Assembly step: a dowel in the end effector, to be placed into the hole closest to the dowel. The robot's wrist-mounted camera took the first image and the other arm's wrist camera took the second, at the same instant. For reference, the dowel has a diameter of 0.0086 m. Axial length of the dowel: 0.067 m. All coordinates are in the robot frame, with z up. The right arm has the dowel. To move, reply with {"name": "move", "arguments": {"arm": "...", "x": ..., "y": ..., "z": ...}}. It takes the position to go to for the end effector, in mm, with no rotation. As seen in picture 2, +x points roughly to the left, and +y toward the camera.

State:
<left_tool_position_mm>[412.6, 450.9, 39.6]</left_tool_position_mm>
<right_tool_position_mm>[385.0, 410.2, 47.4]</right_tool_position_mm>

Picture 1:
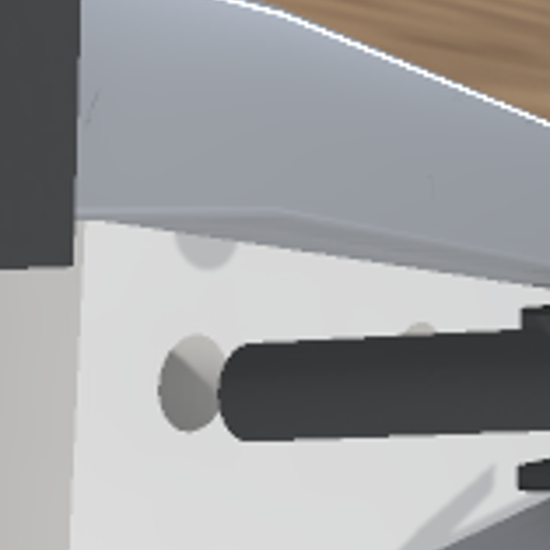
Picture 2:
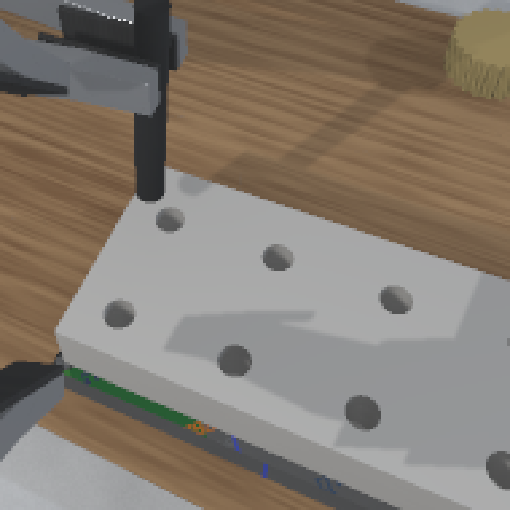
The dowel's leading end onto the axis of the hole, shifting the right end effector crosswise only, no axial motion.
{"name": "move", "arguments": {"arm": "right", "x": 379.6, "y": 412.6, "z": 47.4}}
